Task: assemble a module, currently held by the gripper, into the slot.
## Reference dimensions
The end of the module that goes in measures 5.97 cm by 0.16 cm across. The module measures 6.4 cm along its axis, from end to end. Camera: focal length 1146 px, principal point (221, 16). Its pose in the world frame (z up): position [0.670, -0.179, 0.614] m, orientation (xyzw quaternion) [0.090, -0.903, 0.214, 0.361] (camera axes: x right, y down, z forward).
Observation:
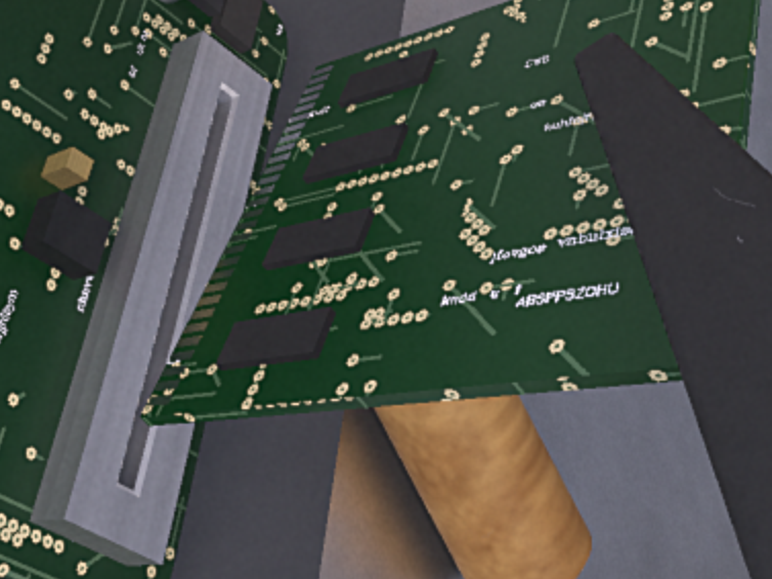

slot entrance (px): (185, 266)
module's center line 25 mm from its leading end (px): (400, 184)
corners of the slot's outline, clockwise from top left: (223, 87), (235, 96), (137, 490), (120, 482)
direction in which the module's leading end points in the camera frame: [-0.71, 0.29, 0.65]
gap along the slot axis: 0.0176 m
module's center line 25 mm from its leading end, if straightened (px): (397, 176)
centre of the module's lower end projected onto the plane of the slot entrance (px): (153, 248)
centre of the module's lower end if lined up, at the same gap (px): (275, 242)
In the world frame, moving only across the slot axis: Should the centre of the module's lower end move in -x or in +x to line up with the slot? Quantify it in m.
0.0060 m -x
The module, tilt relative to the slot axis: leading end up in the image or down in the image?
up
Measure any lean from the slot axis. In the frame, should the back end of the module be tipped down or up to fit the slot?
up
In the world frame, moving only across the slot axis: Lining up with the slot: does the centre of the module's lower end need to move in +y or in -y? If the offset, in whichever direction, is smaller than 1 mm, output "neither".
+y
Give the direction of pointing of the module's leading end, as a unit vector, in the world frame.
[0.02, -0.03, -1.00]
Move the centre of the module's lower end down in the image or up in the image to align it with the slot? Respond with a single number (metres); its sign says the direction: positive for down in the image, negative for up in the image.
0.0036
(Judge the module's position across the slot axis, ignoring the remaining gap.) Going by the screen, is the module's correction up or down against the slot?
The correction is down on the screen.
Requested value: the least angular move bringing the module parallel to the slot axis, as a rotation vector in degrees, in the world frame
[2, 1, 0]
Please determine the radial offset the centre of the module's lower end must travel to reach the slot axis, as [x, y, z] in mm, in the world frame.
[-6.0, 1.5, 0.0]
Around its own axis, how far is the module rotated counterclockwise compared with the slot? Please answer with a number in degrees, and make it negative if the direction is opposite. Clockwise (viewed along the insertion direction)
-14
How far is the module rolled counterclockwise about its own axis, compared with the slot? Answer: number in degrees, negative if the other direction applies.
-14
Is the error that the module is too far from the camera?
No
